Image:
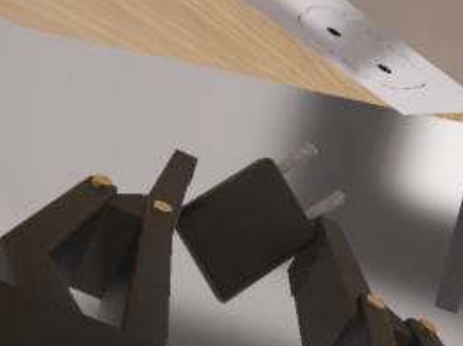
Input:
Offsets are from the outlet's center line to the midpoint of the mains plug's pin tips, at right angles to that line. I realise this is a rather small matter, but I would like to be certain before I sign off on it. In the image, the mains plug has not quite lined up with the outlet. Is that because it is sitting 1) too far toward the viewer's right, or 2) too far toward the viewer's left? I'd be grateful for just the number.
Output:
1

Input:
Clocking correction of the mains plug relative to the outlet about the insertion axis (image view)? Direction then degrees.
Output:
CW 4.9 deg

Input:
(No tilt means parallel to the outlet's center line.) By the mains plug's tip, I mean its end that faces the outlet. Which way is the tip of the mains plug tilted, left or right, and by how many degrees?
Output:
Right, 24.2 degrees

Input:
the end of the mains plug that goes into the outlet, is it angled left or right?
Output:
right

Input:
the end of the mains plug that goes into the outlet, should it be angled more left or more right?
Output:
left

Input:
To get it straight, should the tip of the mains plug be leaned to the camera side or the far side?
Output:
Lean it 12.9° to the camera side.

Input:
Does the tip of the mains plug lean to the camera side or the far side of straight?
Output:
It leans to the far side, by 12.9°.

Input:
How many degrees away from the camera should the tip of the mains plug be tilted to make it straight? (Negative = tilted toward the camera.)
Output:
-12.9°

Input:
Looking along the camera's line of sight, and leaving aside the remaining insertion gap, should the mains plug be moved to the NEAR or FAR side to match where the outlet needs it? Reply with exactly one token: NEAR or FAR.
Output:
NEAR

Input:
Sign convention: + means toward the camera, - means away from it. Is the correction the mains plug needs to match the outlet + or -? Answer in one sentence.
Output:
The correction is +.
